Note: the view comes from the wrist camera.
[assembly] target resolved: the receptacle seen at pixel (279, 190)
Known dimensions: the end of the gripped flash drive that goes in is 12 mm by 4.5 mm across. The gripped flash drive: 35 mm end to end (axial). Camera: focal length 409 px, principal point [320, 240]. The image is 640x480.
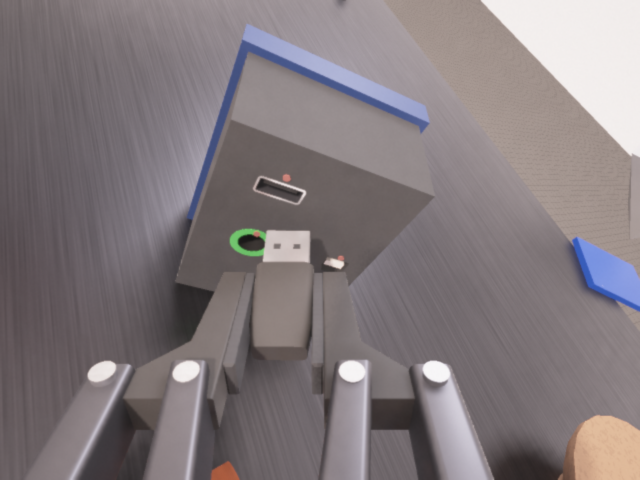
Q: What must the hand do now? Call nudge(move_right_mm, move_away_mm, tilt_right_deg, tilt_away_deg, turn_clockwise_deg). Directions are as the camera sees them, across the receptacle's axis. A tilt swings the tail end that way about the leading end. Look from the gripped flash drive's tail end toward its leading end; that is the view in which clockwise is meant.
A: nudge(-3.7, -10.7, 0, 0, 25)
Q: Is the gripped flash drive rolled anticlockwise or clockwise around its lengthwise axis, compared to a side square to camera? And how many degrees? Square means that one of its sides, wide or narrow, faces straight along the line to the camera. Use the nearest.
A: 6° anticlockwise
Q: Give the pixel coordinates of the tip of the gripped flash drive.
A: [288, 235]
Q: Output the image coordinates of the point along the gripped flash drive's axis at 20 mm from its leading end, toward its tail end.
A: [283, 296]
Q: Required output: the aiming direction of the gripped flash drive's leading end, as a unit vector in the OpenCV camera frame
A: [0.01, -0.78, 0.63]
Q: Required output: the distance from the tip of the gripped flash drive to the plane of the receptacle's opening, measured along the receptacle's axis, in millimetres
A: 6.3
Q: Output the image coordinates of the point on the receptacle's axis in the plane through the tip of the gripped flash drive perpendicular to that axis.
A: [277, 207]
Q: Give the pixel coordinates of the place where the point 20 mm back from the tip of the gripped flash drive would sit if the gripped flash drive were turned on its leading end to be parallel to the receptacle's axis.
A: [283, 296]
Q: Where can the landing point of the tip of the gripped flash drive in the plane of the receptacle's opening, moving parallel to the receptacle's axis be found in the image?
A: [290, 218]
